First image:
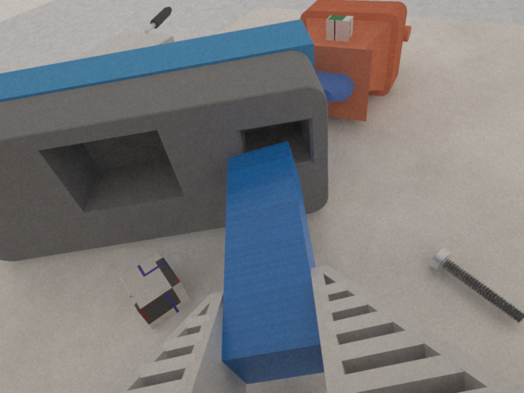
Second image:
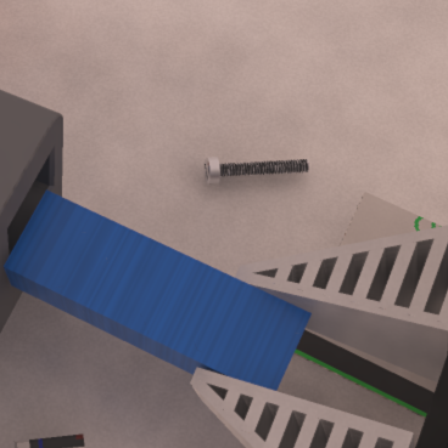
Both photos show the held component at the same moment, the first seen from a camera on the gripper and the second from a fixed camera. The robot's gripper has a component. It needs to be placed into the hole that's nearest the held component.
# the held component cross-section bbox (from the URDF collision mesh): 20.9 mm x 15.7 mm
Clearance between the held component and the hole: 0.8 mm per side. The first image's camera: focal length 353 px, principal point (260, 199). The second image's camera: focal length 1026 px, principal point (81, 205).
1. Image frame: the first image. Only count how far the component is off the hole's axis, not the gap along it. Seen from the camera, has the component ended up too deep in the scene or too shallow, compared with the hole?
Too deep

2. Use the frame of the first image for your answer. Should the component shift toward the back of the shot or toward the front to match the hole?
Toward the front

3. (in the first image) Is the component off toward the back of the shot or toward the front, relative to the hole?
Toward the back

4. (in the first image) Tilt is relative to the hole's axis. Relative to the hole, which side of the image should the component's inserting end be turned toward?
Left

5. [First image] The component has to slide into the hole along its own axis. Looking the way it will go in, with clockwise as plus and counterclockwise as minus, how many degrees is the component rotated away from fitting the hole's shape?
-10°

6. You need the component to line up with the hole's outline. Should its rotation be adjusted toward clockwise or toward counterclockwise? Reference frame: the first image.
It should be adjusted toward clockwise.

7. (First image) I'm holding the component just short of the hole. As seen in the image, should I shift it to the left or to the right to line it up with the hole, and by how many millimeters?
To the right, 5.6 mm

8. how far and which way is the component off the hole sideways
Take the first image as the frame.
5.6 mm left
